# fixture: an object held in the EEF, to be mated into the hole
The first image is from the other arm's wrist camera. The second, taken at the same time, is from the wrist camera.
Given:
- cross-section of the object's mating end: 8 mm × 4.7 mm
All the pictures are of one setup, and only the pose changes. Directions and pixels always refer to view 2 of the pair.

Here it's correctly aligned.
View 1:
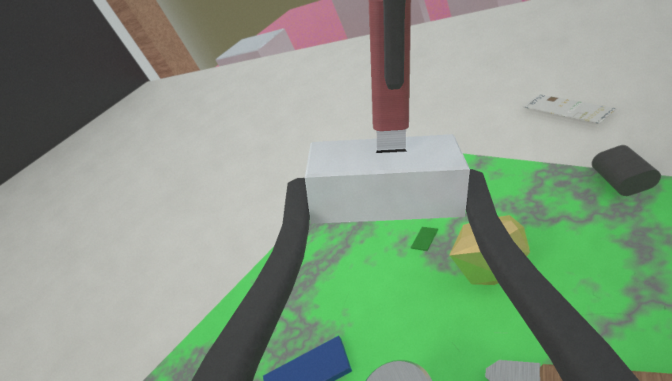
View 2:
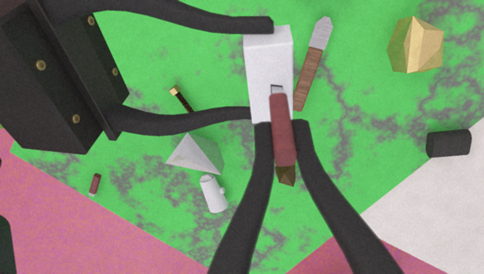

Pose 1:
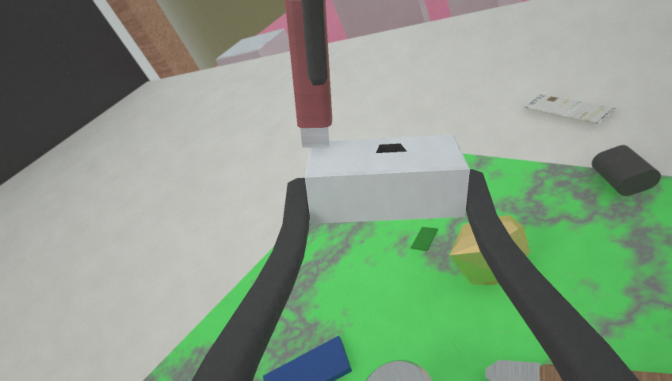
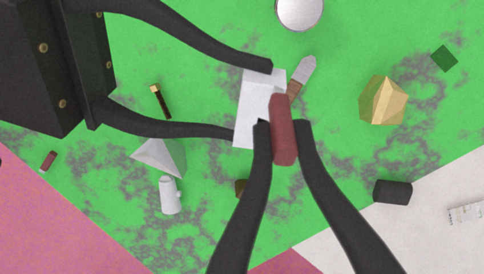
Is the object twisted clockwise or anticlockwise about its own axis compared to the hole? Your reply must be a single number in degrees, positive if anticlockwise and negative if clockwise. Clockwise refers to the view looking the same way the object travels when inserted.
-3

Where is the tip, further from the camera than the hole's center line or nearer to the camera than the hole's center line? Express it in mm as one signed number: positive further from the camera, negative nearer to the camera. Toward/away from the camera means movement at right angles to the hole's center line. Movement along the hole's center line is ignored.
-20

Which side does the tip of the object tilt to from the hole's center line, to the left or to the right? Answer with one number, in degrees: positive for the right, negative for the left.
-4

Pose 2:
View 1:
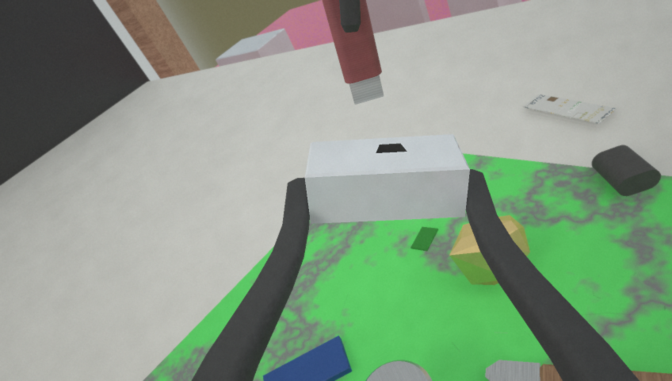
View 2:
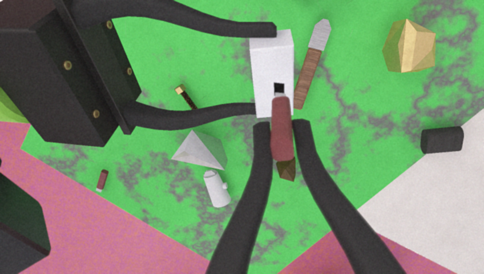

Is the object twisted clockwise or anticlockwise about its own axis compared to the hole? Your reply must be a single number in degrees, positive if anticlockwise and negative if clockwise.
5

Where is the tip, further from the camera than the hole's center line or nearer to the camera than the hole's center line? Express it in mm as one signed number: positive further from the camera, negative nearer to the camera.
-6

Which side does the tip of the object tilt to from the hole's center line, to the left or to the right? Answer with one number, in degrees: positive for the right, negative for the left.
3

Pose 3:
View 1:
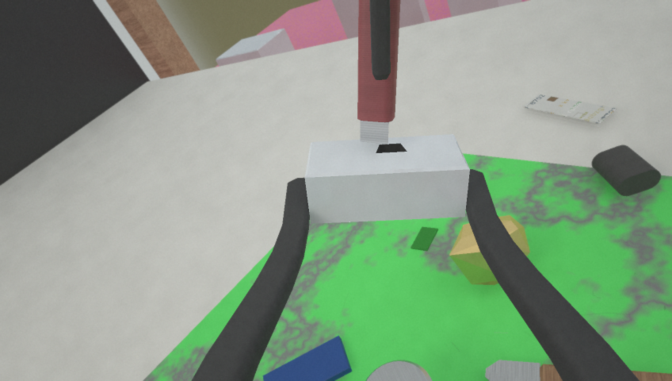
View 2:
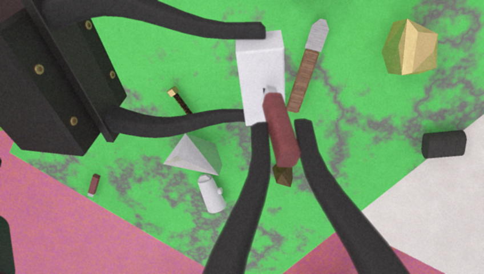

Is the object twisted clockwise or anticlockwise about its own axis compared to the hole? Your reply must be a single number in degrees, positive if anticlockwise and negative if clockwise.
-15

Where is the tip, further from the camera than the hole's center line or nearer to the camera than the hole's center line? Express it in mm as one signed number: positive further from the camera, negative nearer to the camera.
-4

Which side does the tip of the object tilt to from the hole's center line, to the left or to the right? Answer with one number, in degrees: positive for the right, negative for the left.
-7
